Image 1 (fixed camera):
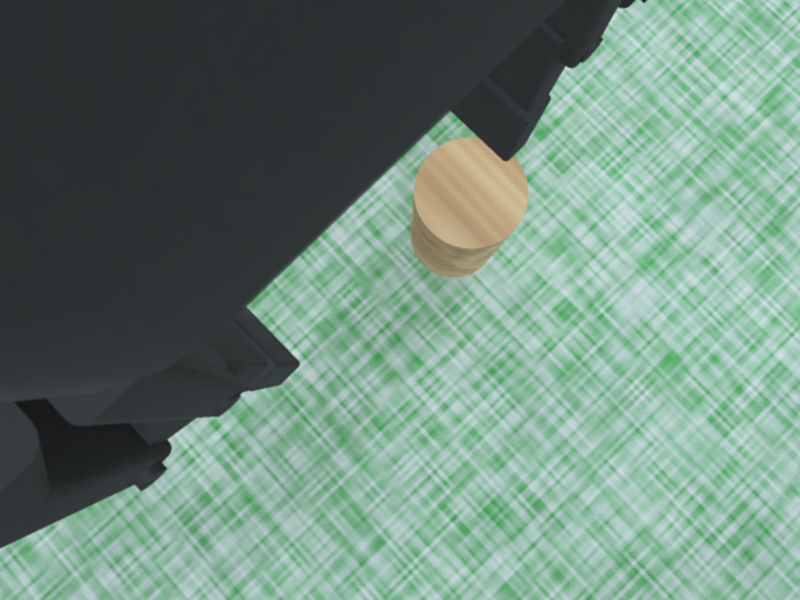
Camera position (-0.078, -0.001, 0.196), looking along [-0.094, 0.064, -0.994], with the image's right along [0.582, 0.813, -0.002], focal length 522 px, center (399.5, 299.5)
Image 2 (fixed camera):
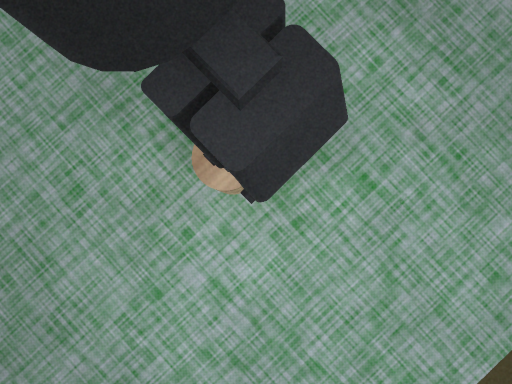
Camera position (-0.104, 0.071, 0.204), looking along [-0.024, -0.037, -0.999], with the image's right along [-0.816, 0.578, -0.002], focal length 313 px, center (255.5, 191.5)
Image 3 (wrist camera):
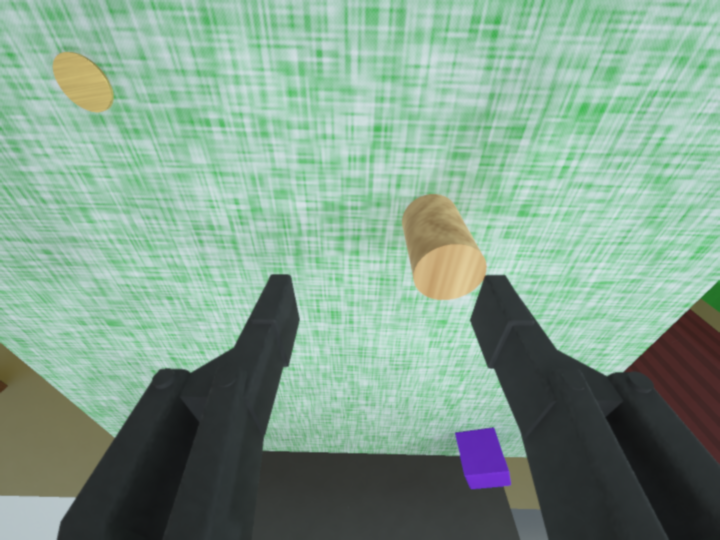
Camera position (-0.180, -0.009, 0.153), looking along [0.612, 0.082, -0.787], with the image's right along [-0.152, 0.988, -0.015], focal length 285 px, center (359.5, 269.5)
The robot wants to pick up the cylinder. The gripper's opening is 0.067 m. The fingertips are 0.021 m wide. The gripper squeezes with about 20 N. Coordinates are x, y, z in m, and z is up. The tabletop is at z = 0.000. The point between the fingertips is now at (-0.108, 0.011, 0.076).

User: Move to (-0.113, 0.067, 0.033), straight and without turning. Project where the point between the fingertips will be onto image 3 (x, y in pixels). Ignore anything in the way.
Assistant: (493, 243)

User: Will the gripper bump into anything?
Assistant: Yes
